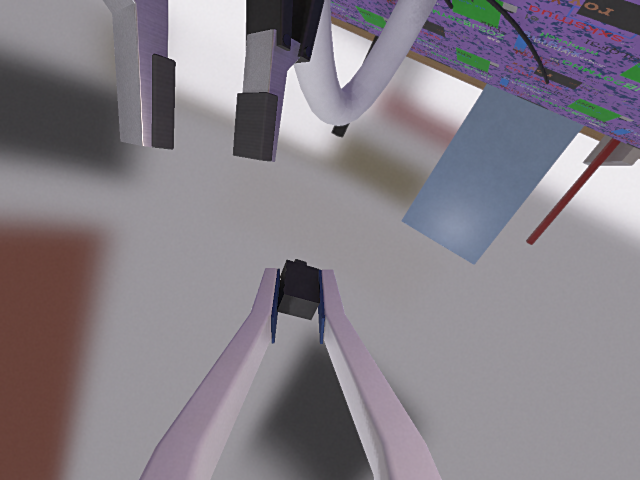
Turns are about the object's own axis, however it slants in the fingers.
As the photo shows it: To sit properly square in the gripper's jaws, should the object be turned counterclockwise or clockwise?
Counterclockwise
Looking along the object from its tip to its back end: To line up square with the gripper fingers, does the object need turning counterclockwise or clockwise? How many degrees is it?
18° clockwise
